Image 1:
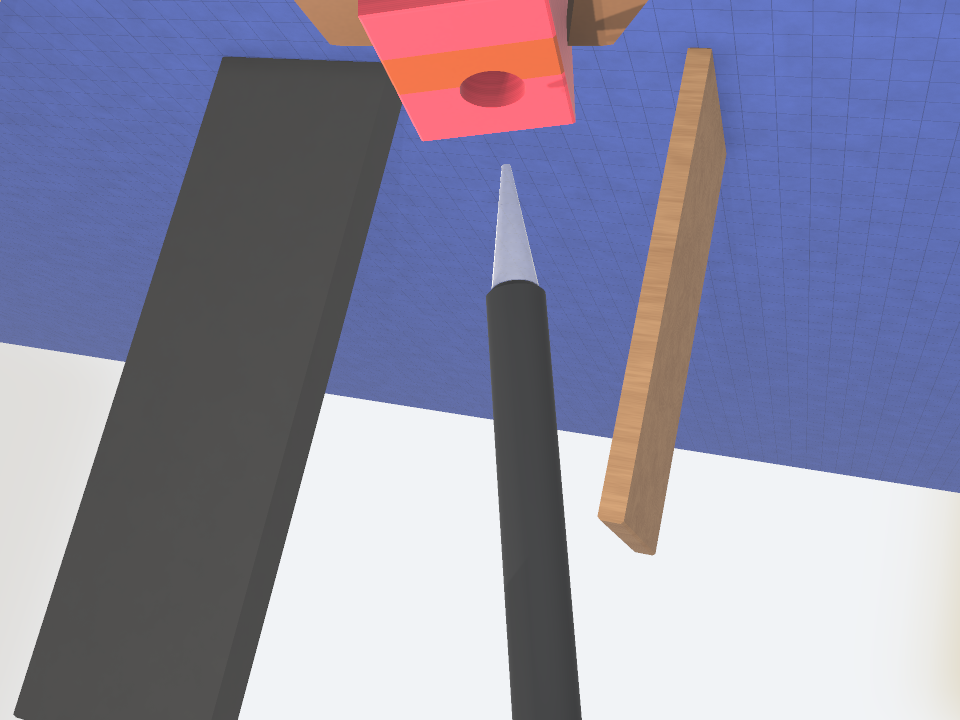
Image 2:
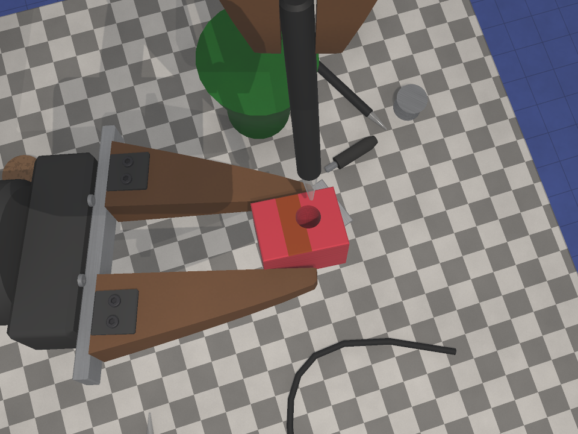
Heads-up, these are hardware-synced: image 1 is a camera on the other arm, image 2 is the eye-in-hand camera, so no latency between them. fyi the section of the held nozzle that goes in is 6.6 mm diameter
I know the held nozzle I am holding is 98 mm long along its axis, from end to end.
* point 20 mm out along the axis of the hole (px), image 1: (495,214)

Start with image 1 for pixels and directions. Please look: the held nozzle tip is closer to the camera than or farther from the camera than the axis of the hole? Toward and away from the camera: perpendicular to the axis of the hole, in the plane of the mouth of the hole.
farther
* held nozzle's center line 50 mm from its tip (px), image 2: (305,118)
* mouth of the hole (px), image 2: (308,216)
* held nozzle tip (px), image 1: (506,166)
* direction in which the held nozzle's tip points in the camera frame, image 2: [0.07, 0.45, 0.89]
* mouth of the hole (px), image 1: (492,89)

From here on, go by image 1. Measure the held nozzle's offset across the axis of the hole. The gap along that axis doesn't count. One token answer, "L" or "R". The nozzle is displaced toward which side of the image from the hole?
R

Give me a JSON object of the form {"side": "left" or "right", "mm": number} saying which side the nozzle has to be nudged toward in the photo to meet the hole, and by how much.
{"side": "left", "mm": 2}

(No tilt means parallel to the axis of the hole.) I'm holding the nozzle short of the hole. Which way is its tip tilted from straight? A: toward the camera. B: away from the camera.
B

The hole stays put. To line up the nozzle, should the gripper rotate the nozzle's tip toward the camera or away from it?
Rotate the tip 3.0° toward the camera.
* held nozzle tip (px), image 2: (311,198)
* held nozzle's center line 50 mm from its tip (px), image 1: (531,509)
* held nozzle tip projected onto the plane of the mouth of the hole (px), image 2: (310,212)
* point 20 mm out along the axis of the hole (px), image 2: (308,193)
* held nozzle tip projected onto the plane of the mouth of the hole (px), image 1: (504,93)

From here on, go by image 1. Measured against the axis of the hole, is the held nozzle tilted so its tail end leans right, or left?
right

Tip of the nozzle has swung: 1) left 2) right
1
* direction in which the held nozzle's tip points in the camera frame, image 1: [-0.06, -0.93, 0.35]

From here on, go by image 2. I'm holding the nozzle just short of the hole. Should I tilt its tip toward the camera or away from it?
Away from the camera.

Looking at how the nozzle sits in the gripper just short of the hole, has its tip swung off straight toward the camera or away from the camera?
Its tip has swung 2.0° toward the camera.

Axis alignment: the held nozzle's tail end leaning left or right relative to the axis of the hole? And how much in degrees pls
left, 3.2 degrees
